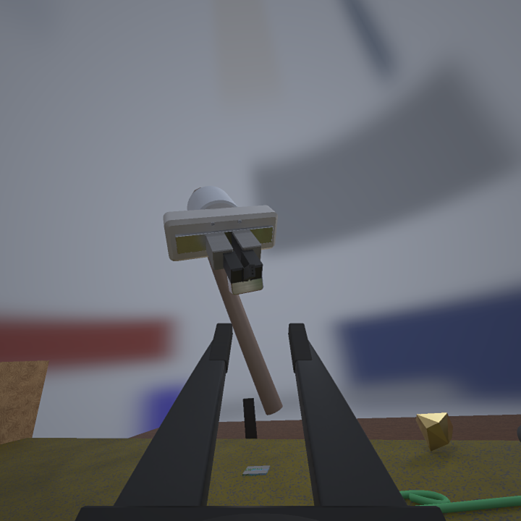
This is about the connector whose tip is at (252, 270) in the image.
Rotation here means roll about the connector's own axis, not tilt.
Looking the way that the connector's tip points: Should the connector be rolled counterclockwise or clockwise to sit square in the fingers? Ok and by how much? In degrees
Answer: 9° clockwise
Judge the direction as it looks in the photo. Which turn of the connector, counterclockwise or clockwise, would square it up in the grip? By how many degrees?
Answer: 9° counterclockwise
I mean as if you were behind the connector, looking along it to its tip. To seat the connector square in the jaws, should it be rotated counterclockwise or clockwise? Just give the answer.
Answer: clockwise
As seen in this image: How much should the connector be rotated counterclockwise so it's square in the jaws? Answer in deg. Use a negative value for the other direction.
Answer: 9
